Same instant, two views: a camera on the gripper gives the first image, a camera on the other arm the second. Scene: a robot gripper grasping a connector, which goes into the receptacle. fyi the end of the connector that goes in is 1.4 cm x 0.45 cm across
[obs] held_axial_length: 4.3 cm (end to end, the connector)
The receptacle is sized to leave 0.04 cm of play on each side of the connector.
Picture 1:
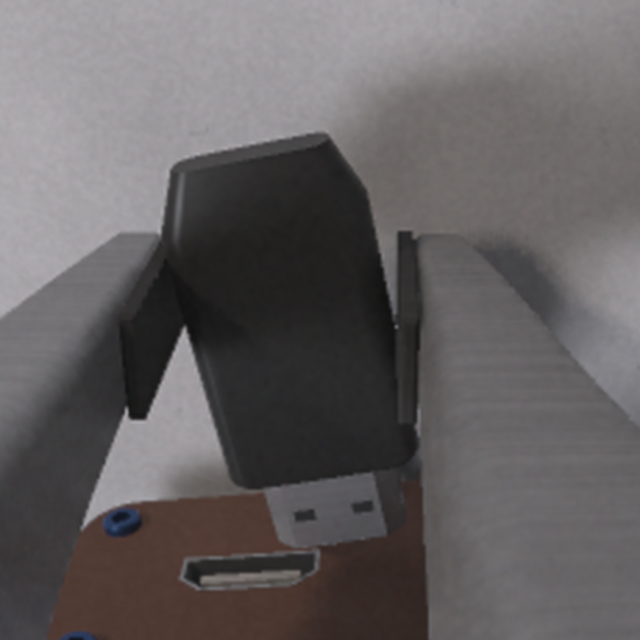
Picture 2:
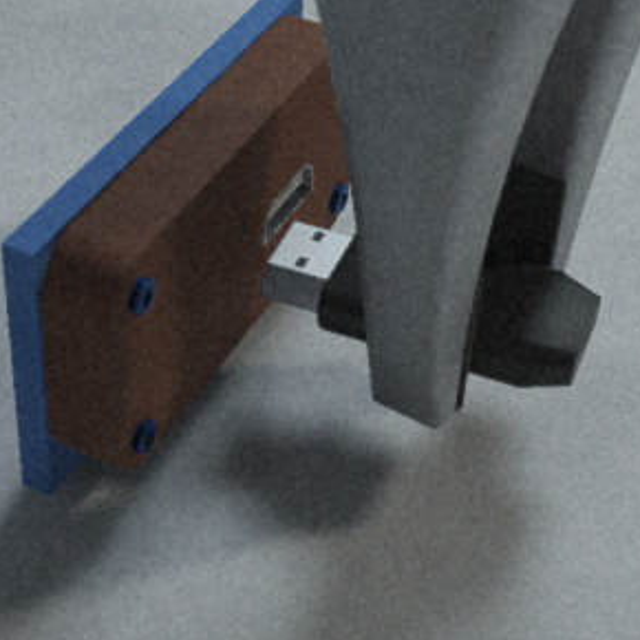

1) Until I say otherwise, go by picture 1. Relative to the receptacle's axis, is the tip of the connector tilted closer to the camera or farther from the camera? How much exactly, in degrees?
1° closer
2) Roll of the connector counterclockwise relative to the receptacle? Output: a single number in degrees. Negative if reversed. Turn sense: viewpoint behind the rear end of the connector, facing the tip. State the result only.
0
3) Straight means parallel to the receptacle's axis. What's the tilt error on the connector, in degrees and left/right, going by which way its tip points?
4° right
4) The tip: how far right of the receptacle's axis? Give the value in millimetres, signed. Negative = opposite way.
11
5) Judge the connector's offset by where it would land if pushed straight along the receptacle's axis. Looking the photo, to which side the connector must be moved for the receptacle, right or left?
Left
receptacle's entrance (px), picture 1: [248, 571]
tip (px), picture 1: [343, 531]
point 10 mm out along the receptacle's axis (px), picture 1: [232, 497]
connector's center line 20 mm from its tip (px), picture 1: [301, 369]
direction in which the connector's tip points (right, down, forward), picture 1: [0.19, 0.91, 0.37]
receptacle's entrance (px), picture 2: [289, 200]
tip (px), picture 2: [279, 254]
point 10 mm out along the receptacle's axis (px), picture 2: [353, 221]
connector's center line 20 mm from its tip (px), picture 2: [419, 293]
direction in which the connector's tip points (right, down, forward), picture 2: [-0.92, -0.27, 0.28]
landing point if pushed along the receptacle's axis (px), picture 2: [253, 245]
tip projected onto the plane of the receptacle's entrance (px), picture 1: [347, 561]
